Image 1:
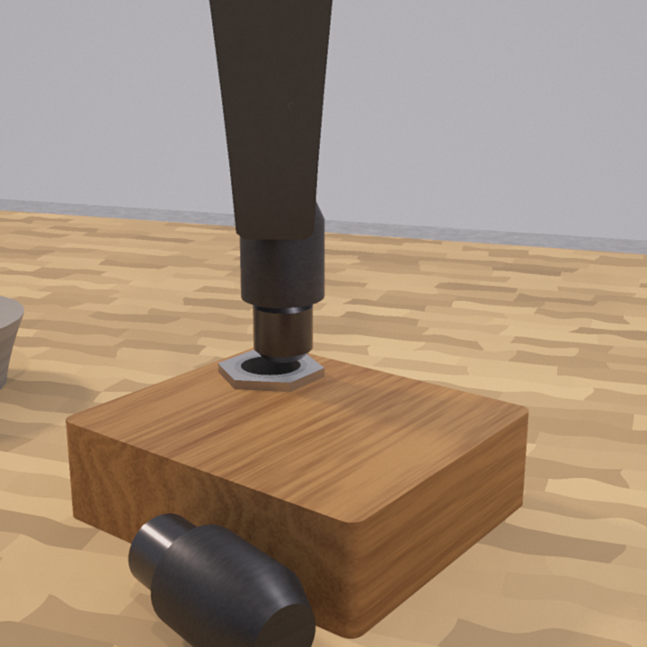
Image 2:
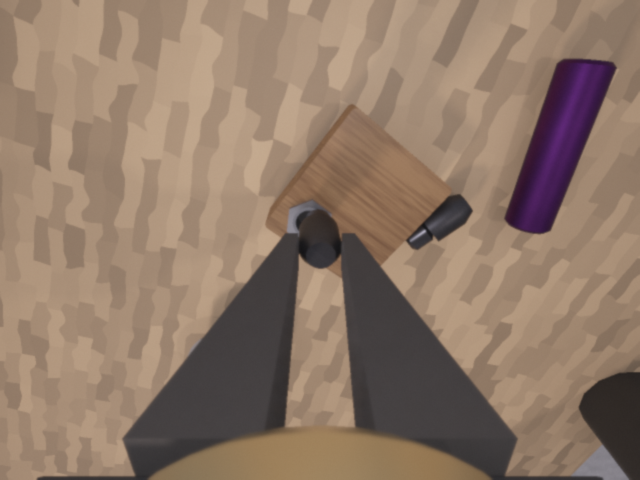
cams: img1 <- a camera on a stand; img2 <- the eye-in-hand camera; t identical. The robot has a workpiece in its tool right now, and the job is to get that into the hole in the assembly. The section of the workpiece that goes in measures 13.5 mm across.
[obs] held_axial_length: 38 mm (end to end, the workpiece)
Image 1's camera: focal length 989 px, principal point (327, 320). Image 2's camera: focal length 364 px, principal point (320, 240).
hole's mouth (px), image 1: (270, 365)
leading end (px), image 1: (283, 355)
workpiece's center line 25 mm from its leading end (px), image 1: (282, 247)
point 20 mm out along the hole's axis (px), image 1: (269, 281)
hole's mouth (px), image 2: (309, 223)
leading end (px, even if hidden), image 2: (317, 220)
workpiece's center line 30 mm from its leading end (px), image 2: (320, 246)
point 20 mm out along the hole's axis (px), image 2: (308, 239)
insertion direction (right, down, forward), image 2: [-0.02, -0.43, 0.90]
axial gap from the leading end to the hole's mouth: 4 mm
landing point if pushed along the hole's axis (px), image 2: (317, 217)
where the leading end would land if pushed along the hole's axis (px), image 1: (283, 371)
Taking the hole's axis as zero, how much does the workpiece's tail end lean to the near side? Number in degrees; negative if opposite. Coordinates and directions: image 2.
0
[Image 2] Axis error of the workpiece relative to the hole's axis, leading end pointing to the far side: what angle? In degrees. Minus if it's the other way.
0
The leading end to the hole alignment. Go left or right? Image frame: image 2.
left
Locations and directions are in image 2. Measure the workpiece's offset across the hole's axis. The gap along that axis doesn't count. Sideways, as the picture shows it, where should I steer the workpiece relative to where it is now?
Further left
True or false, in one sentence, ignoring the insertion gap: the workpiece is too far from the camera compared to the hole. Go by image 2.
False, it is not too far from the camera.
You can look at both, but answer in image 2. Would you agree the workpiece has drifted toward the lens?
Yes
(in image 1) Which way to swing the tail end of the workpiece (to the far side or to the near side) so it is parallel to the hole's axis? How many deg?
far side, 1°
